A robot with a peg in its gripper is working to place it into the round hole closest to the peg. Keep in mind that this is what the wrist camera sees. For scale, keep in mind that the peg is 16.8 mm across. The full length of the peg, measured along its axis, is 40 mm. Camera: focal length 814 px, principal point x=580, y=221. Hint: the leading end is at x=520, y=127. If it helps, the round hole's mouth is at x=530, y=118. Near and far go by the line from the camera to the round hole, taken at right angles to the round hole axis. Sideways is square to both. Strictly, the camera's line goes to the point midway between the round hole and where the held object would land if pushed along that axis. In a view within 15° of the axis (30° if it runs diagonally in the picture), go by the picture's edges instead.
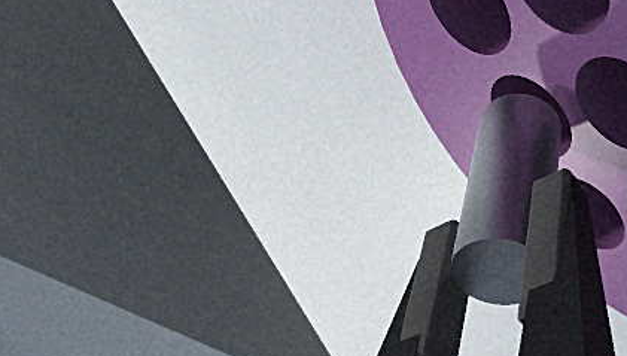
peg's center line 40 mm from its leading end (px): x=499, y=271
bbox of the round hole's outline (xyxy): [490, 74, 571, 158]
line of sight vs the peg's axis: 38°
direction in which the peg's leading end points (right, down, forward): [0.04, -0.70, 0.72]
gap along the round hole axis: 6.9 mm
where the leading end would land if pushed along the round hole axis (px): x=540, y=108

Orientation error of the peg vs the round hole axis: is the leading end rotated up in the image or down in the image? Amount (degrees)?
up, 22°

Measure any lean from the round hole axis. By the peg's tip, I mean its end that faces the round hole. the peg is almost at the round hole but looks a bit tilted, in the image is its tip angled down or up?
its tip is angled up.

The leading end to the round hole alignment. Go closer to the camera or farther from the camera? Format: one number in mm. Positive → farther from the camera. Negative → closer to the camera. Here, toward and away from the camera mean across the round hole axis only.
4.7

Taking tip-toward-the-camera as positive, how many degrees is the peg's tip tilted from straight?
-23 degrees

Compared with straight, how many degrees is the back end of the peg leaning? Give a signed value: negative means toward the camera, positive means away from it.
-23°
